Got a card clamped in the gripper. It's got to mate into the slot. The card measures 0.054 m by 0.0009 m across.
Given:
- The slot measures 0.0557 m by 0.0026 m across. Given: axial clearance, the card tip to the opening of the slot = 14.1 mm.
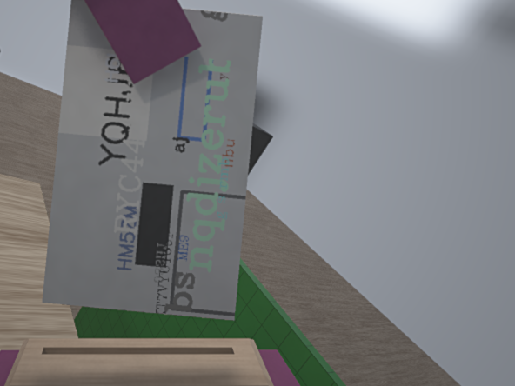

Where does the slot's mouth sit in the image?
[137, 350]
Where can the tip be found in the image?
[138, 311]
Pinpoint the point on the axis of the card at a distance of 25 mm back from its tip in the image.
[146, 222]
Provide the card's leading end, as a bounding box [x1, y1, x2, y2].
[46, 301, 229, 320]
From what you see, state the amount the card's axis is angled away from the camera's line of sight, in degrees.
60 degrees
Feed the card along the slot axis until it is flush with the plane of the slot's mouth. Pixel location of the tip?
[138, 357]
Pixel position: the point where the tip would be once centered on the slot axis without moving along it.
[137, 304]
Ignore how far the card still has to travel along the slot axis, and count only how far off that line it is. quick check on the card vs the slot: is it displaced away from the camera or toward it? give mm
toward the camera, 2.6 mm
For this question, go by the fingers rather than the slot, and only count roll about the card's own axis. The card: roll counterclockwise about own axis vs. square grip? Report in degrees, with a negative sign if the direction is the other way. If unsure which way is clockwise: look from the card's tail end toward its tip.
-1
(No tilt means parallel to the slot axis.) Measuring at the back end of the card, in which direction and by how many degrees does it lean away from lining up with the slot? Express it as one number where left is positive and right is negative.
-5°
